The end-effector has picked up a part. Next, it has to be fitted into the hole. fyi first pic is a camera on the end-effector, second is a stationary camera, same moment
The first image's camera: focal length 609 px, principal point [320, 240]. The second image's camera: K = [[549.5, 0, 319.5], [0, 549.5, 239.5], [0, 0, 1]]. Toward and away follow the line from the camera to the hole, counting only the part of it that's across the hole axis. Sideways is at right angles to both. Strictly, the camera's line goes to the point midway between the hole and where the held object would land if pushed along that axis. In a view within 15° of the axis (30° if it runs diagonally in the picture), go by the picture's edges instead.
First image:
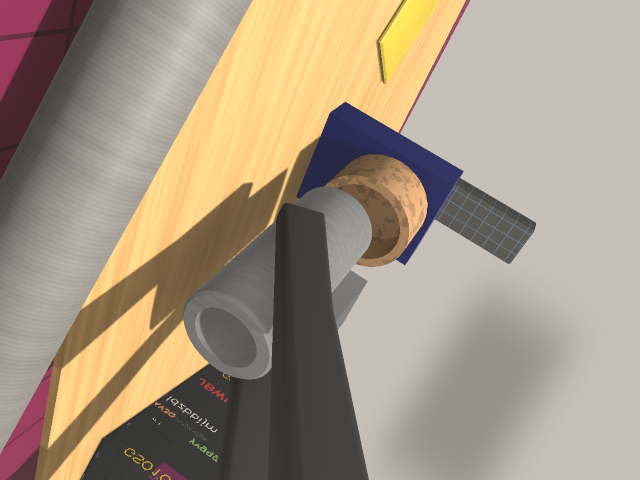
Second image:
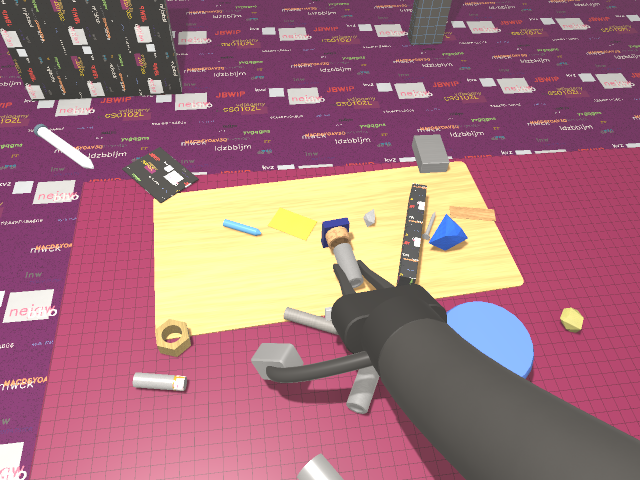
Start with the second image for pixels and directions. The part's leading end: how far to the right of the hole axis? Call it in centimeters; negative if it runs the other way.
0.05

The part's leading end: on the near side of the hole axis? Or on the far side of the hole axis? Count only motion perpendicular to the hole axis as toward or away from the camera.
Far side

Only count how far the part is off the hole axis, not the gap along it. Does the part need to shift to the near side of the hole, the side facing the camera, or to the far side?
near

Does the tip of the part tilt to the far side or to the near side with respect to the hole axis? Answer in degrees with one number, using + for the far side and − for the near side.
0

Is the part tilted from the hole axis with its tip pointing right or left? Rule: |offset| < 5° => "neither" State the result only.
neither

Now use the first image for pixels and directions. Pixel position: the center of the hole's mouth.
[360, 222]

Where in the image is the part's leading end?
[333, 224]

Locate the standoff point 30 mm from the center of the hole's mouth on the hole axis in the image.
[306, 282]

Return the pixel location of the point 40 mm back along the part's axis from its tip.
[250, 312]

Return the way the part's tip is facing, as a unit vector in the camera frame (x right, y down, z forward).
[0.45, -0.48, 0.75]

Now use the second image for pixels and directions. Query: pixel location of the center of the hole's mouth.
[339, 243]

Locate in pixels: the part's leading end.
[342, 248]

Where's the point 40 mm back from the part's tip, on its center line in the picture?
[352, 276]

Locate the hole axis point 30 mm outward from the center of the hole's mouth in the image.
[347, 264]

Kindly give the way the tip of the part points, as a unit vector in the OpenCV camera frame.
[-0.26, -0.77, 0.58]

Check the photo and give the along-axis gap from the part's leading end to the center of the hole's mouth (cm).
0.43 cm

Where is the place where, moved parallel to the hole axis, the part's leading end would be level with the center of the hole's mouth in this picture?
[341, 246]

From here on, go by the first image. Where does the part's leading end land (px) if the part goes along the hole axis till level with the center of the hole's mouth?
[340, 217]
